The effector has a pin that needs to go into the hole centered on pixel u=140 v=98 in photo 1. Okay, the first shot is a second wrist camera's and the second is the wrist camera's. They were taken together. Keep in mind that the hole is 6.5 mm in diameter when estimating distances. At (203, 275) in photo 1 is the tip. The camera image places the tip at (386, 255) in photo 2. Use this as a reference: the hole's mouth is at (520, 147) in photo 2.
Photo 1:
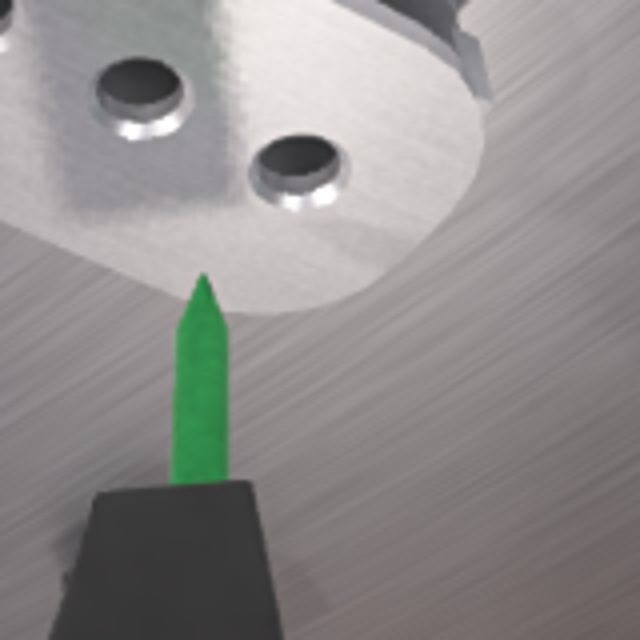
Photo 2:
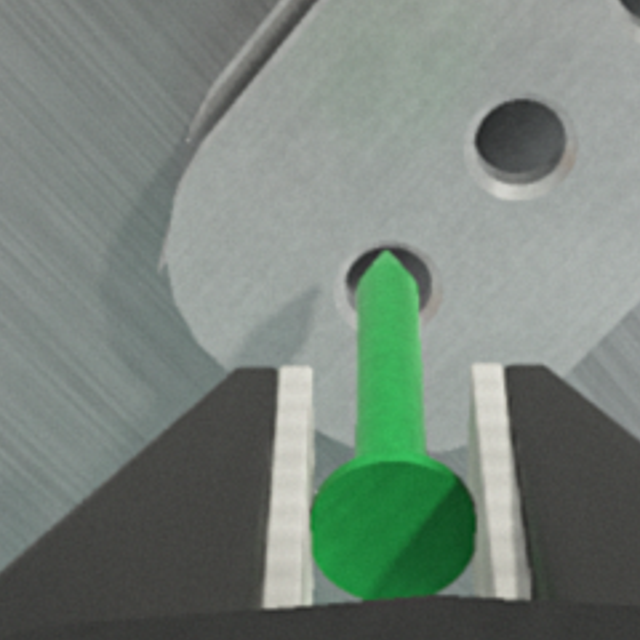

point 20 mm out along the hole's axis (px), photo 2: (546, 280)
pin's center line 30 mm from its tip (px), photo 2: (392, 498)
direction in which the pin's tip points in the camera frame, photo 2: [-0.01, -0.52, 0.85]
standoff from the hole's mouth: 0.97 cm
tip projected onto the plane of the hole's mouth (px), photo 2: (384, 193)
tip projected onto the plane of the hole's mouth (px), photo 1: (200, 185)
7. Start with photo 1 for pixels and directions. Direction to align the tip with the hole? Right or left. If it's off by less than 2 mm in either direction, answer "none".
left
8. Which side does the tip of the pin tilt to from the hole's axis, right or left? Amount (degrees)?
right, 2°
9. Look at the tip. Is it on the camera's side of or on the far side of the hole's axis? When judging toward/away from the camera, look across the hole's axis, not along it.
far side
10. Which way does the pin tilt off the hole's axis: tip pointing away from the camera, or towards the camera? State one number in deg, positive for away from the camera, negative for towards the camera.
0
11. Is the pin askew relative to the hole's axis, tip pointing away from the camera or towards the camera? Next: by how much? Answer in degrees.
0°
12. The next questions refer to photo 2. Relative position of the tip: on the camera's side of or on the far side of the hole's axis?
far side
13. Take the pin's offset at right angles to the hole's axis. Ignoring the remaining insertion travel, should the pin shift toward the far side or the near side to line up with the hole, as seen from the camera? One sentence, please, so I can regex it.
It should shift toward the near side.
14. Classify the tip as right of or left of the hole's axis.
left
